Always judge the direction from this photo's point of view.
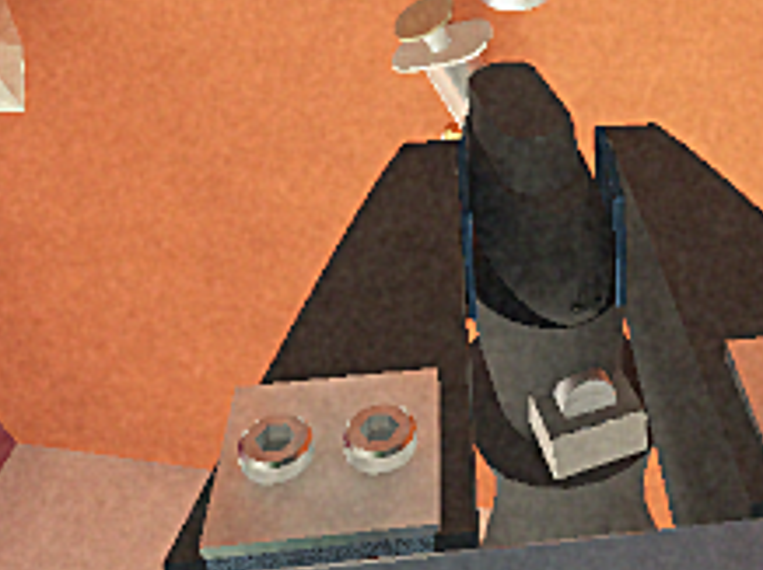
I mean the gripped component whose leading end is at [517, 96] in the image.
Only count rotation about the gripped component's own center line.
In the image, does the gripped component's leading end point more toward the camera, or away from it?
toward
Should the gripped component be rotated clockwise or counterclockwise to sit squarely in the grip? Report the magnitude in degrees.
12 deg clockwise
